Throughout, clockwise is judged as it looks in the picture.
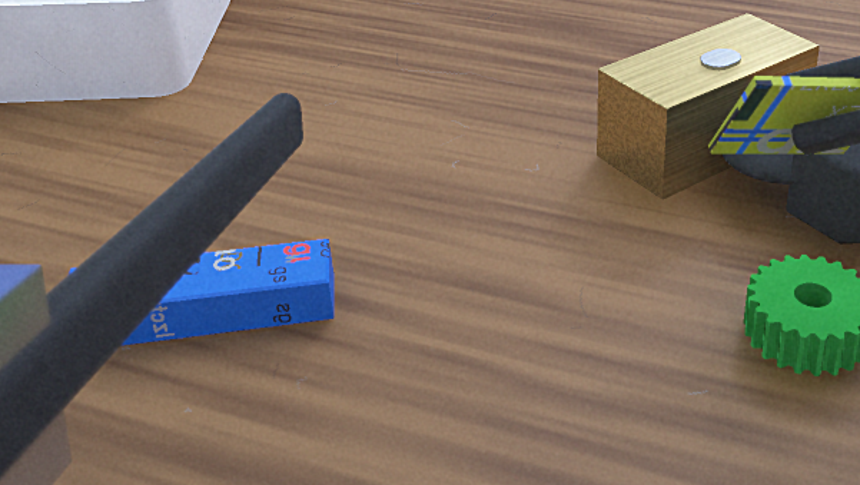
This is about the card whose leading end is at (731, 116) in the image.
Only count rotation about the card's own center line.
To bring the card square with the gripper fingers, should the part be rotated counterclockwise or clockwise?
Clockwise
